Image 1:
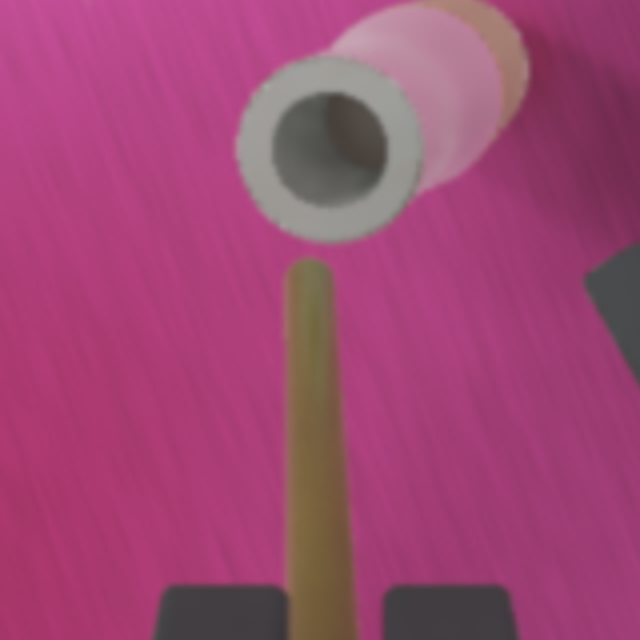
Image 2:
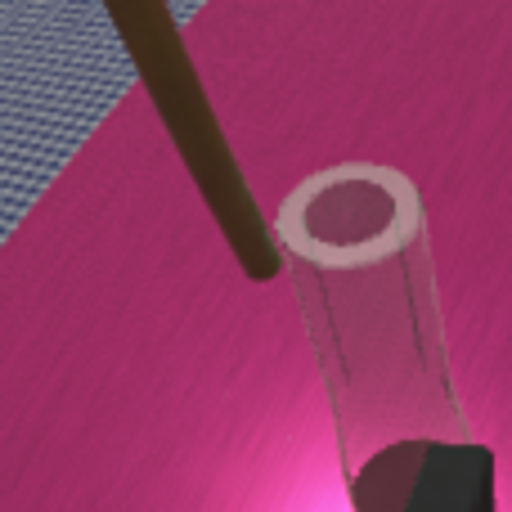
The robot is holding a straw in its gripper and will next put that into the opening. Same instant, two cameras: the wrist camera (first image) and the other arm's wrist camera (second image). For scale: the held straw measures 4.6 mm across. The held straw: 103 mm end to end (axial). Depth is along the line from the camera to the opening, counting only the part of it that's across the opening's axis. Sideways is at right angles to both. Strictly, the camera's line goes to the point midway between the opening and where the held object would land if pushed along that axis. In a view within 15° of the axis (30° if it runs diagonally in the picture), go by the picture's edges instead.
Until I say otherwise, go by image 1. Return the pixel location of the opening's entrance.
(329, 150)
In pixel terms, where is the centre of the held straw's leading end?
(309, 281)
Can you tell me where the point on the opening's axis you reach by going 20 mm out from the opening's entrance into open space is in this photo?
(289, 176)
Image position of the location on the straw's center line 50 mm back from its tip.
(320, 558)
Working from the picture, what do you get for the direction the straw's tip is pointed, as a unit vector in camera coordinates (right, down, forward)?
[-0.03, -0.28, 0.96]
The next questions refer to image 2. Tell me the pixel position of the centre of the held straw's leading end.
(262, 263)
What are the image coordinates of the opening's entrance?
(349, 211)
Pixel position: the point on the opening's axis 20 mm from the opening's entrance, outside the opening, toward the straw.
(319, 70)
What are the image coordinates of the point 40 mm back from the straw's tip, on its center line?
(147, 29)
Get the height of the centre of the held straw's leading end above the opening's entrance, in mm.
0.7 mm
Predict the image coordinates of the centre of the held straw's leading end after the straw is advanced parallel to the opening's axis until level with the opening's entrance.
(263, 267)
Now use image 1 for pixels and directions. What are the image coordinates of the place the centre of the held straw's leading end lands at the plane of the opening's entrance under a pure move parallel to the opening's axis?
(311, 280)
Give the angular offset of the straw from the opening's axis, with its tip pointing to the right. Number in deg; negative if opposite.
-10.4
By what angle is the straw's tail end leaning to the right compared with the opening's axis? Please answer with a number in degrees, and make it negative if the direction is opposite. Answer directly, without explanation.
10.4
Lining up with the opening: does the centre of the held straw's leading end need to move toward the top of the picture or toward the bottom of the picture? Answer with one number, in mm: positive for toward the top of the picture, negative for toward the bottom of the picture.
11.9
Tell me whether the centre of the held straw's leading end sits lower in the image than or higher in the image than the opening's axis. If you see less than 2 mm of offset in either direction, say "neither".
lower
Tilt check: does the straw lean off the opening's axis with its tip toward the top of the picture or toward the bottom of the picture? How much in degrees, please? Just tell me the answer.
up, 11.8 deg
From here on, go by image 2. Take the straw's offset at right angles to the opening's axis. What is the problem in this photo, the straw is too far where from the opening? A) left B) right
A
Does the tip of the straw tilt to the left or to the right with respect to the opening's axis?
right
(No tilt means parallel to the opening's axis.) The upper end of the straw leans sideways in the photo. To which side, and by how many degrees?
Left, 4.2°
